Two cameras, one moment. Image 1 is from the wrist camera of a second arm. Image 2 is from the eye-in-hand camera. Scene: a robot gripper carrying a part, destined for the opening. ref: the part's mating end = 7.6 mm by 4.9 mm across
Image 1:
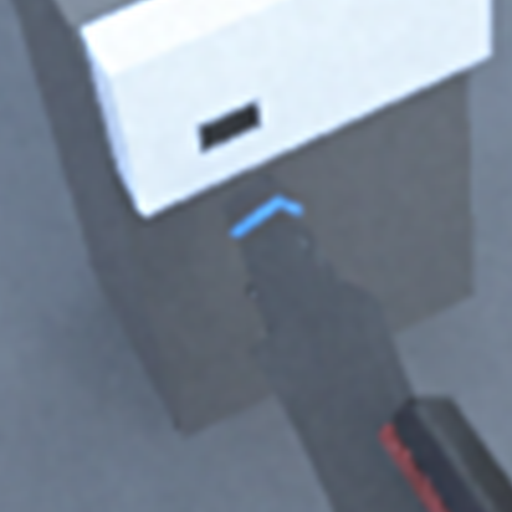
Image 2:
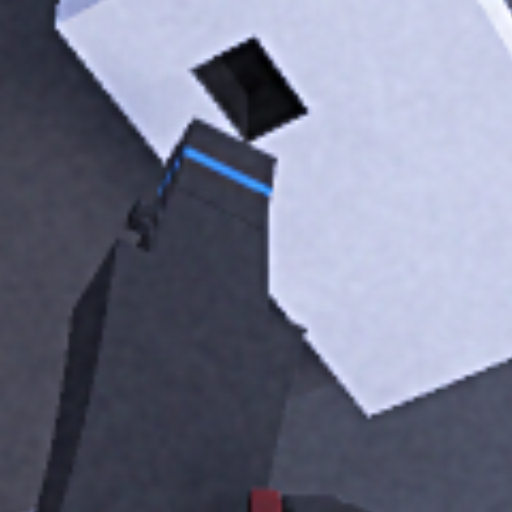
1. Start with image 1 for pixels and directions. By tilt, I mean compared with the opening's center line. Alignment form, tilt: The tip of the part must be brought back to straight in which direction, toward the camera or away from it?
The tip must be brought back 2° away from the camera.
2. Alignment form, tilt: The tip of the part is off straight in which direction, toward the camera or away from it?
The tip is off straight by 2° toward the camera.
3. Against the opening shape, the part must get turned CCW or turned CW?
CW
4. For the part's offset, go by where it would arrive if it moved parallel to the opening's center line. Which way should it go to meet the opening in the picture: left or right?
Right
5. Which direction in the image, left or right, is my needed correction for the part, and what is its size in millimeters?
Right, 2 mm
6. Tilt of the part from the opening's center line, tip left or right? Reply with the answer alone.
right
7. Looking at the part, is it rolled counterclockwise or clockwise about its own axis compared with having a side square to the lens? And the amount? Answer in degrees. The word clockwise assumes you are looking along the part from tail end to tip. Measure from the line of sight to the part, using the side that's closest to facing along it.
Hard to tell from this view: probably between 8° counterclockwise and 44° counterclockwise. A closer look or another angle would help.
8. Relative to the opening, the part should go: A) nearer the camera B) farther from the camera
A
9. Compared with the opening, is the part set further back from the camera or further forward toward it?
Further back
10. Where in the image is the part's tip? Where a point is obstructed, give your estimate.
(252, 192)
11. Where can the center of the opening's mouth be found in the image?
(229, 126)
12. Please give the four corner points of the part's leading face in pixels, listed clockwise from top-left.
(219, 204), (265, 170), (285, 181), (240, 214)
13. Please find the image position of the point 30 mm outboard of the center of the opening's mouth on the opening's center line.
(335, 294)
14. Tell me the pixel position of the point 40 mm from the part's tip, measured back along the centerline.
(374, 453)
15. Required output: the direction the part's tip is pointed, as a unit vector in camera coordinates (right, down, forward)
[-0.39, -0.75, 0.53]
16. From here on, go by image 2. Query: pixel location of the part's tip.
(221, 157)
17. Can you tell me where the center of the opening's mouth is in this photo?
(250, 91)
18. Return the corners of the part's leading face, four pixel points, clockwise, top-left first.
(193, 114), (277, 156), (248, 199), (166, 158)
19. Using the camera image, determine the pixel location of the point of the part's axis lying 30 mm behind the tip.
(171, 406)
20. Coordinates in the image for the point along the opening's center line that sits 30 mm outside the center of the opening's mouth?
(247, 331)
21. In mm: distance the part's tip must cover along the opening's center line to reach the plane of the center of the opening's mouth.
10 mm
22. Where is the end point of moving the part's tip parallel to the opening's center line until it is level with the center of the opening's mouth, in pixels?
(224, 85)
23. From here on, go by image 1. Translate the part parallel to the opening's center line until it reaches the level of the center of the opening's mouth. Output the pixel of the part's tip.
(219, 138)
